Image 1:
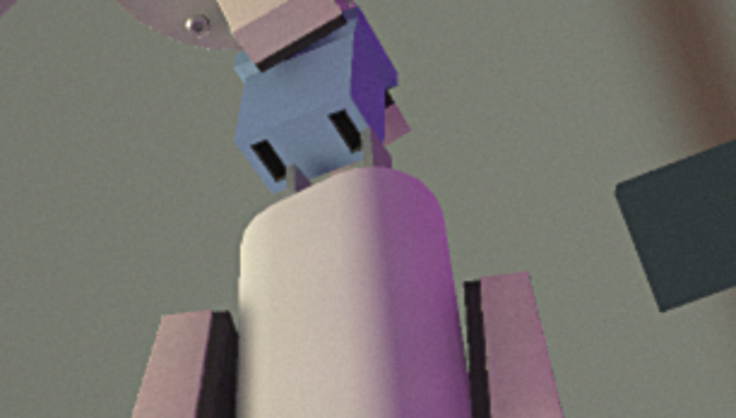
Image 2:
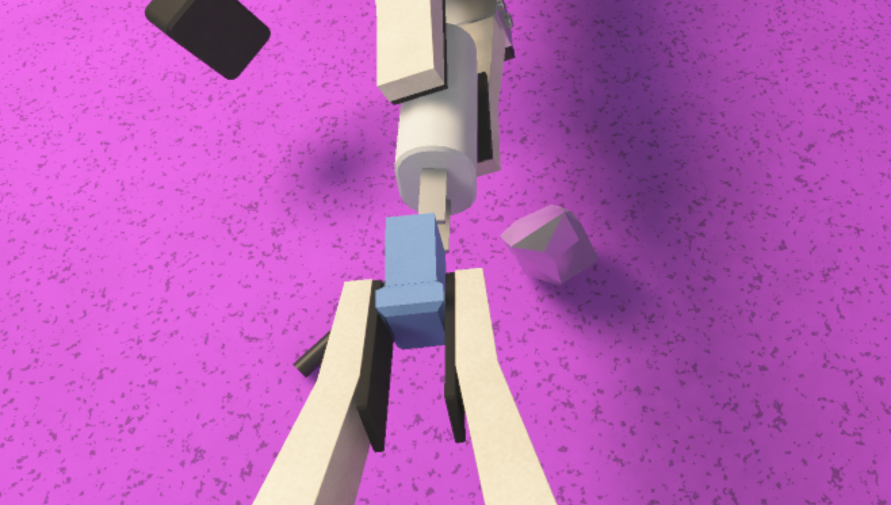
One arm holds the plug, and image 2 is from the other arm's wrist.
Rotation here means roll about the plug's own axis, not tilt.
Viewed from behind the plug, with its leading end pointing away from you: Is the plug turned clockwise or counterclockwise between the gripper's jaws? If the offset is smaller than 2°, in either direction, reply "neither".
Counterclockwise

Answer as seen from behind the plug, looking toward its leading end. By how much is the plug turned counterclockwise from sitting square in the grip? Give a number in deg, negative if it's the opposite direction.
21

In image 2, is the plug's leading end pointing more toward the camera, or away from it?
Toward

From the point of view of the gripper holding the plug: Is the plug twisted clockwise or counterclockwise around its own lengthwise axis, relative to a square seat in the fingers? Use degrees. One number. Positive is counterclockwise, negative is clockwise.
21
